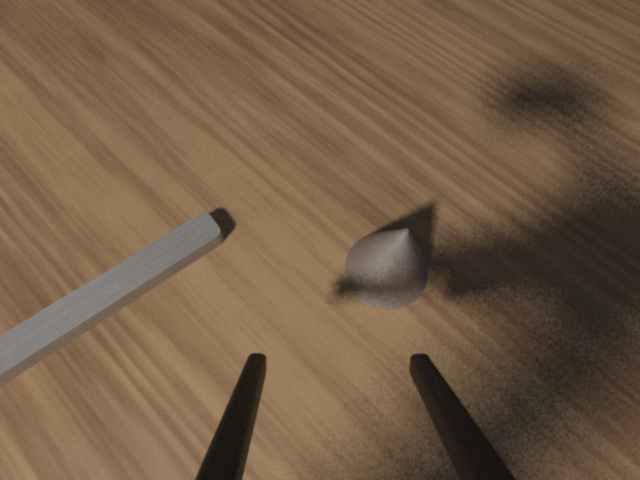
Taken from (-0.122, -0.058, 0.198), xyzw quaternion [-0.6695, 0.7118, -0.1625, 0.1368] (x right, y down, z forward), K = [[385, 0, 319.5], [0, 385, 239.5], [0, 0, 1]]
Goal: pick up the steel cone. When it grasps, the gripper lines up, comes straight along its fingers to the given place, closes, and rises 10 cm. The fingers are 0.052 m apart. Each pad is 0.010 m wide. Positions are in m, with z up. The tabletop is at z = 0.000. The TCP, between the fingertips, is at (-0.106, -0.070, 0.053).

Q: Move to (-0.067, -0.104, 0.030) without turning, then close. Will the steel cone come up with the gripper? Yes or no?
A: No
